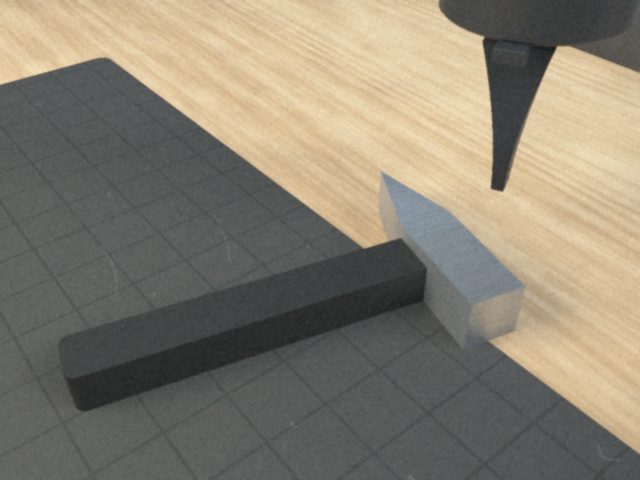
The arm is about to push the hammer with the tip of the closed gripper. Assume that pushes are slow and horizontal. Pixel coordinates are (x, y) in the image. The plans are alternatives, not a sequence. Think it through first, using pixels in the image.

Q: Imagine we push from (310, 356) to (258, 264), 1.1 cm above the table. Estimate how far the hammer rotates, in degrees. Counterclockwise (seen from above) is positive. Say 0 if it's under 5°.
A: Center of mass: (425, 265)
Looking along the push, its line passes 7.4 cm left of the center of mass.
Pushing on the left turns it clockwise.
Answer: -34

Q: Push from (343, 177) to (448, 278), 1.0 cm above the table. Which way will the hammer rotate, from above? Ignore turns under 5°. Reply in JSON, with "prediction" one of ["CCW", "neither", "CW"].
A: Center of mass: (425, 265)
Looking along the push, its line passes 0.7 cm left of the center of mass.
Pushing on the left turns it clockwise.
Answer: {"prediction": "CW"}

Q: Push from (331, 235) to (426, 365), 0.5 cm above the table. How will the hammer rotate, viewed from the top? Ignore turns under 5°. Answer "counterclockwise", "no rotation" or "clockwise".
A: Center of mass: (425, 265)
Looking along the push, its line passes 2.8 cm right of the center of mass.
Pushing on the right turns it counterclockwise.
Answer: counterclockwise

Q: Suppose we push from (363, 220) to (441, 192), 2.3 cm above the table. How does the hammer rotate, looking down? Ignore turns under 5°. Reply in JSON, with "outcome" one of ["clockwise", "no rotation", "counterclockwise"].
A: Center of mass: (425, 265)
Looking along the push, its line passes 3.7 cm left of the center of mass.
Pushing on the left turns it clockwise.
Answer: {"outcome": "clockwise"}

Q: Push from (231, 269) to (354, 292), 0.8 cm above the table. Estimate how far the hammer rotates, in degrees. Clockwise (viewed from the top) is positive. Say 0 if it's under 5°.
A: Center of mass: (425, 265)
Looking along the push, its line passes 2.2 cm right of the center of mass.
Pushing on the right turns it counterclockwise.
Answer: -21

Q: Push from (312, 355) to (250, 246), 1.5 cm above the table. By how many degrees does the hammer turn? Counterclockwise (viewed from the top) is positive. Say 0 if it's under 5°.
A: Center of mass: (425, 265)
Looking along the push, its line passes 7.4 cm left of the center of mass.
Pushing on the left turns it clockwise.
Answer: -39
